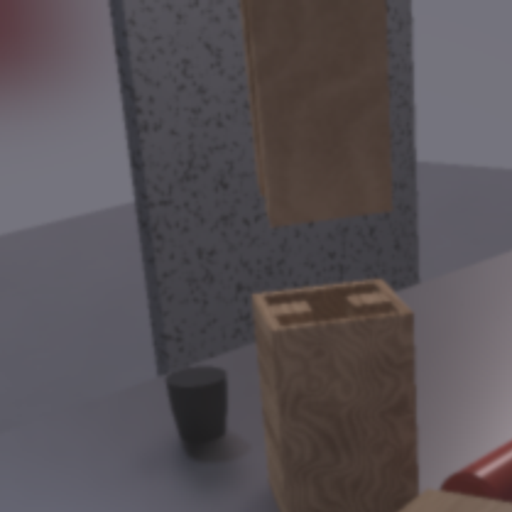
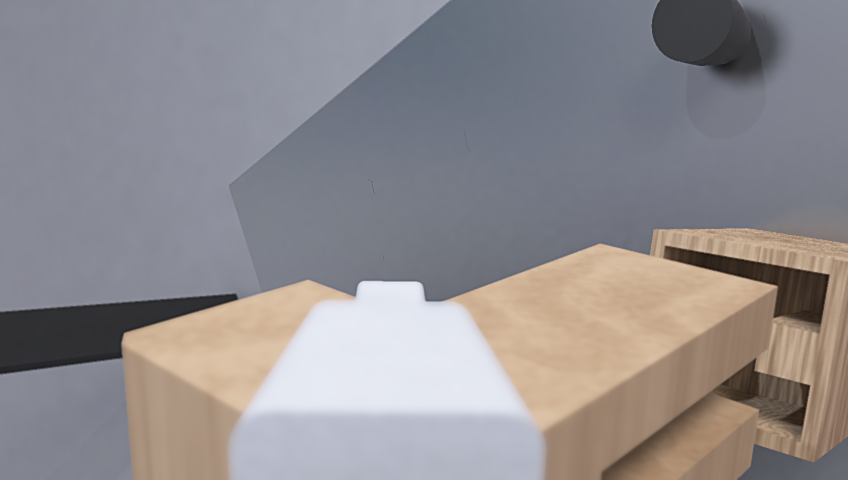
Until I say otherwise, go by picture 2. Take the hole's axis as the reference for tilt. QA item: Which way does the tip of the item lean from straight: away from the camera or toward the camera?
The tip leans 7° toward the camera.
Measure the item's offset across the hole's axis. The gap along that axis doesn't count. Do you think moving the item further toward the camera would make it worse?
Yes
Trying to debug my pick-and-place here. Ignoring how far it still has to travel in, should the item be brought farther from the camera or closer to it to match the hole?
Farther
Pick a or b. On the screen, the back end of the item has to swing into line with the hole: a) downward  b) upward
b
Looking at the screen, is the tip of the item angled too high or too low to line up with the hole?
Too high
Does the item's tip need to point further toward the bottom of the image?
Yes
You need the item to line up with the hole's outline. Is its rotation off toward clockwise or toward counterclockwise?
It's off toward clockwise.
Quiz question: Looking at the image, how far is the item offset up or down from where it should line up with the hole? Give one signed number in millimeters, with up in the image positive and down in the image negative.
+1 mm
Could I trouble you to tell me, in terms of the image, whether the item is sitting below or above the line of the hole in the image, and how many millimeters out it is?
Above, 1 mm
